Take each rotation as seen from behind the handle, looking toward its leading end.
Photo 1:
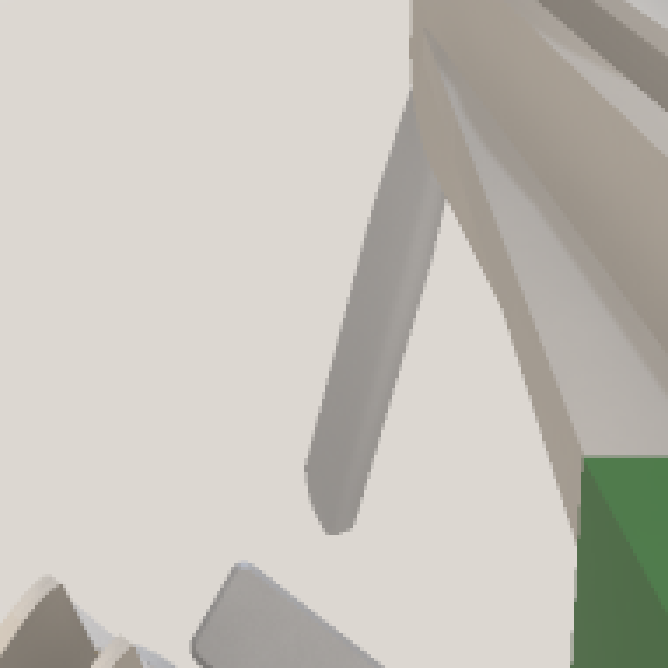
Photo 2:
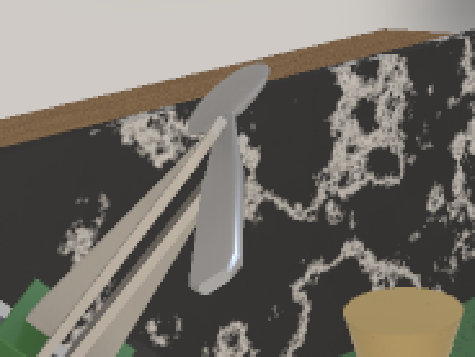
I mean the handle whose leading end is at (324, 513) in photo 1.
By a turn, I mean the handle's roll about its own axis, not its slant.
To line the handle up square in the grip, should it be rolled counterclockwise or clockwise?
clockwise
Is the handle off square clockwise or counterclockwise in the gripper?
counterclockwise
